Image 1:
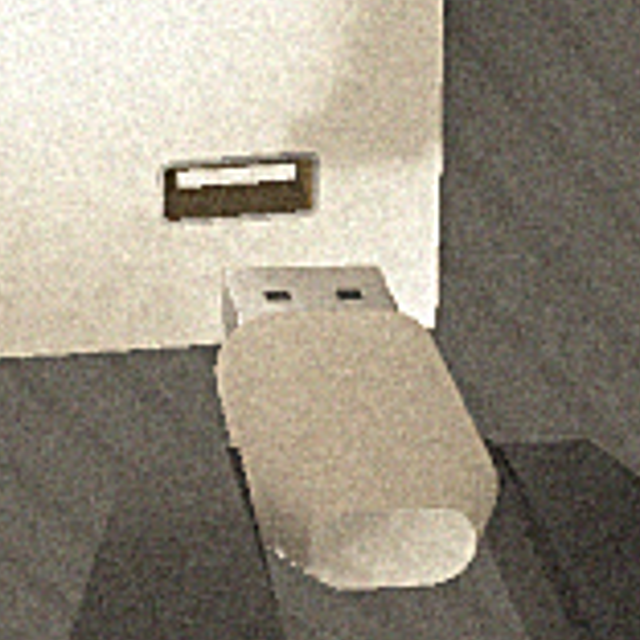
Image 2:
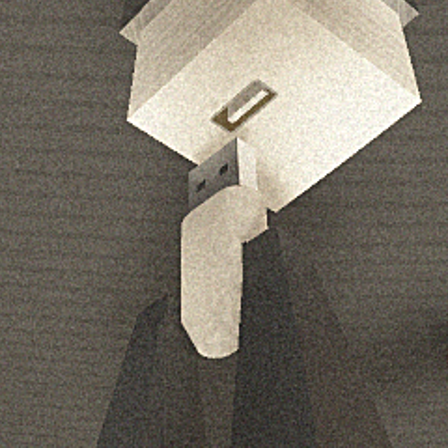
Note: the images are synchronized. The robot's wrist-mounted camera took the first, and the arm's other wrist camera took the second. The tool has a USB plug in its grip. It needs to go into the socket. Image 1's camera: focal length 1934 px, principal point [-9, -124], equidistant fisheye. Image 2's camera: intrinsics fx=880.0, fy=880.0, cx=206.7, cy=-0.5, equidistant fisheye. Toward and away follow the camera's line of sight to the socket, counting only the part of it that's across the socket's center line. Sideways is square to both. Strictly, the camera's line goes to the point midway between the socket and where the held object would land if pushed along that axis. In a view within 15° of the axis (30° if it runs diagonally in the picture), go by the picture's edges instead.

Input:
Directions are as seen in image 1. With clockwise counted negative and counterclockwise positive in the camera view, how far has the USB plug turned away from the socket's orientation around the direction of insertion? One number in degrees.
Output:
-3.1°

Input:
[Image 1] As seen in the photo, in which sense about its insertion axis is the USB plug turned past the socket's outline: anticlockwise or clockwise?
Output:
clockwise

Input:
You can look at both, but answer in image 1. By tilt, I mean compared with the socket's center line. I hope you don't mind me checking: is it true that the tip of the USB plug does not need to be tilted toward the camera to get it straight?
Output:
No

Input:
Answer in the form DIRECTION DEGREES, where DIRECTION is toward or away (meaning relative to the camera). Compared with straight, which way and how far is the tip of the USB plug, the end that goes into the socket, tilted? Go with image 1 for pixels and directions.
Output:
away 2.1

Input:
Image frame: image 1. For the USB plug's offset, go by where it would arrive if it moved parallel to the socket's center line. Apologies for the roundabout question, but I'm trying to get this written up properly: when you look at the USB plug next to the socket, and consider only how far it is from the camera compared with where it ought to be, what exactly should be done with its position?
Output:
Move it closer to the camera

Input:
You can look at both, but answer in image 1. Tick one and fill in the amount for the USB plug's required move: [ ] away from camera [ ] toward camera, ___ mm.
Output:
Toward camera, 3.6 mm

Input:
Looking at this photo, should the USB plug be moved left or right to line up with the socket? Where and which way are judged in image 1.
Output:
It should be moved left.

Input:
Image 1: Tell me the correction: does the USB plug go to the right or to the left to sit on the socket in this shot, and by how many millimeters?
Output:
To the left, 1.8 millimeters

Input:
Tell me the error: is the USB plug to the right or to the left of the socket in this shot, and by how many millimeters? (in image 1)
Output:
To the right, 1.8 millimeters
